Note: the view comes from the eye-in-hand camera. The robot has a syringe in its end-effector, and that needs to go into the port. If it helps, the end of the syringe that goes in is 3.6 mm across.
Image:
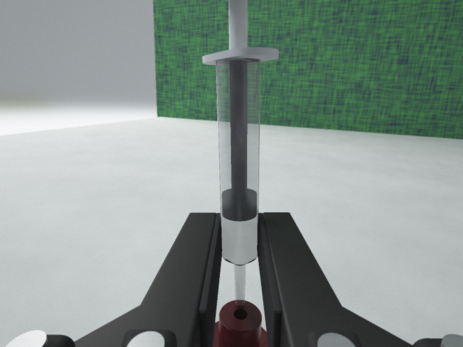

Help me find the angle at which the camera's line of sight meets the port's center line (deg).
47°

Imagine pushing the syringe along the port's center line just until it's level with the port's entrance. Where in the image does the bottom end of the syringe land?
(239, 304)

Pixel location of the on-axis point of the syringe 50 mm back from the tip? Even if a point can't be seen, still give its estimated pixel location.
(238, 142)

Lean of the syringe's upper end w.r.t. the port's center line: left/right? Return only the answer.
Left

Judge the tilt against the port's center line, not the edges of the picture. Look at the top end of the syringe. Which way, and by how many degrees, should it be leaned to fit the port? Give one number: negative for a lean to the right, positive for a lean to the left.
-3°

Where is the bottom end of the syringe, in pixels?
(240, 302)

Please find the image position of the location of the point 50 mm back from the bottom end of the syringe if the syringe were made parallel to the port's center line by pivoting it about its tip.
(249, 142)

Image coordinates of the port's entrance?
(240, 314)

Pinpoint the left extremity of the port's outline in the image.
(233, 313)

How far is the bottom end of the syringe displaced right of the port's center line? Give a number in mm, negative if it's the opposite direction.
-0.4

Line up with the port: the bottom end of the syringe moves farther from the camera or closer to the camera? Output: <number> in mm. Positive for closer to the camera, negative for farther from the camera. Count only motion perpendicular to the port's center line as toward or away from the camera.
3.8

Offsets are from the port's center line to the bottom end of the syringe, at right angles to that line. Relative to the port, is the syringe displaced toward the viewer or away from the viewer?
Away from the viewer
